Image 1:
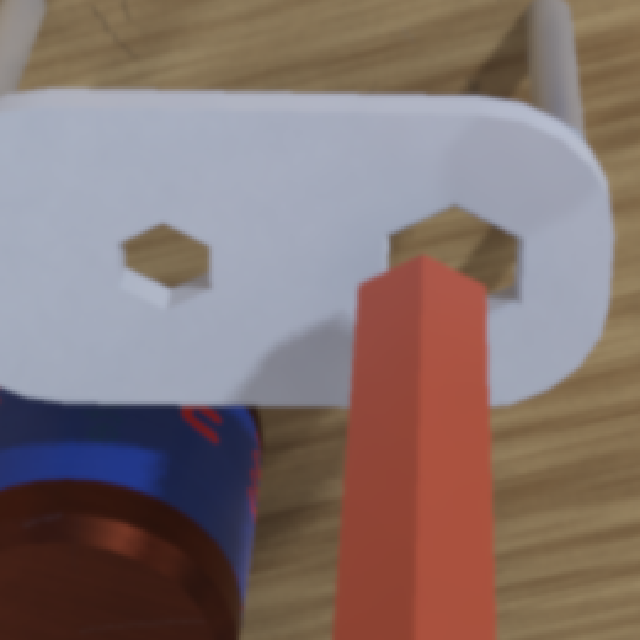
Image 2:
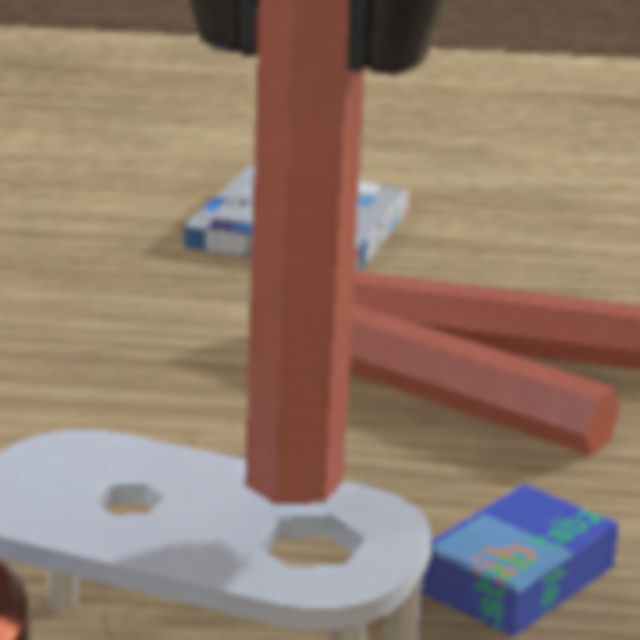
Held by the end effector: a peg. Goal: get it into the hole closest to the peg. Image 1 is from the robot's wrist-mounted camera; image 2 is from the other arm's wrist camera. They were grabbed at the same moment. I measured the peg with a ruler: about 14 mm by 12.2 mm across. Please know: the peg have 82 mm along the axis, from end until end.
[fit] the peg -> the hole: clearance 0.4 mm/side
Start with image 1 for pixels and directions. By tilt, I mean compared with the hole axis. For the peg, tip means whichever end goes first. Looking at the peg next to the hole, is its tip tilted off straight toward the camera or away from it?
Its tip is tilted off away from the camera.

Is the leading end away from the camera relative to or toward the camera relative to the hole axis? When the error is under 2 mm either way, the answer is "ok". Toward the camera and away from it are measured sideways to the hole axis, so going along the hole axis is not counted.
ok

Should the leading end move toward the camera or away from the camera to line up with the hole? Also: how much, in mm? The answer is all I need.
away, 0.6 mm
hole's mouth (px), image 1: (452,271)
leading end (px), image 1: (421,316)
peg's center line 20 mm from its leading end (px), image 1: (418,452)
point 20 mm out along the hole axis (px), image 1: (453,402)
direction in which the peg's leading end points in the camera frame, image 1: [-0.01, -0.40, 0.92]
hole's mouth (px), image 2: (310,540)
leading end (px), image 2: (293,484)
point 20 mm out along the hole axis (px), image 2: (315,413)
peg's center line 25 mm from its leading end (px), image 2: (300,318)
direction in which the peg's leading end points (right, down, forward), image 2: [-0.05, 0.93, 0.37]
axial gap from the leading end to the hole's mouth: 8.1 mm
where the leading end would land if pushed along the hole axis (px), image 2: (292,533)
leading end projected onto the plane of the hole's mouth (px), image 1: (422,266)

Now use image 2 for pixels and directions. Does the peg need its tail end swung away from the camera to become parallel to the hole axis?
no

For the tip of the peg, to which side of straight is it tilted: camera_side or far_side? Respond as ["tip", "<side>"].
["tip", "camera_side"]

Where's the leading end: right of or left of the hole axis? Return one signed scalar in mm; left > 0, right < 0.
+2.6

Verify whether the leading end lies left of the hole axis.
yes
